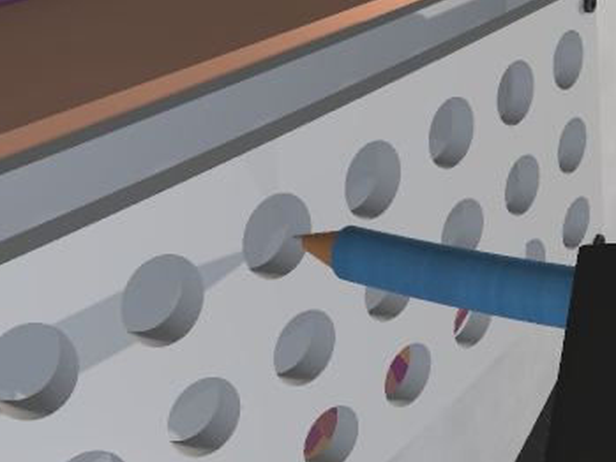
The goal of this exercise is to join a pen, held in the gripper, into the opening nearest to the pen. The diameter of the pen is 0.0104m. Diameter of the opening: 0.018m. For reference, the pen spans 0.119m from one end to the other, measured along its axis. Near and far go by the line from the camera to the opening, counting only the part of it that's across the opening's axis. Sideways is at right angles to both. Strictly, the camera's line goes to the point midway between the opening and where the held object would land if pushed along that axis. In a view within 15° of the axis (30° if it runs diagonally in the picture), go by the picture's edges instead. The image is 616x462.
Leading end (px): [293, 238]
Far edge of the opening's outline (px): [306, 249]
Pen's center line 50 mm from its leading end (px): [529, 290]
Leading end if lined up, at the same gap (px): [288, 241]
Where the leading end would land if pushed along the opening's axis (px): [283, 233]

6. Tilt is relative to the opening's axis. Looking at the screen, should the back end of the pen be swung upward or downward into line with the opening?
downward

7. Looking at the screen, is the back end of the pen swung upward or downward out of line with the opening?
upward

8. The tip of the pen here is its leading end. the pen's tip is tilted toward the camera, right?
yes

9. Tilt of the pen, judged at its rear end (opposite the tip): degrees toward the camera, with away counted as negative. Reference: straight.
-3°

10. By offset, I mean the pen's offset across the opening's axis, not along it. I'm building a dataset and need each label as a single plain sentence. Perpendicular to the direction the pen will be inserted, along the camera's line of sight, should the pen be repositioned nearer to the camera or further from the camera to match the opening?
It should be repositioned nearer to the camera.

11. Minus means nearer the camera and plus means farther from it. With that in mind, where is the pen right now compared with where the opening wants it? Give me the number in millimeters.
+0.9 mm
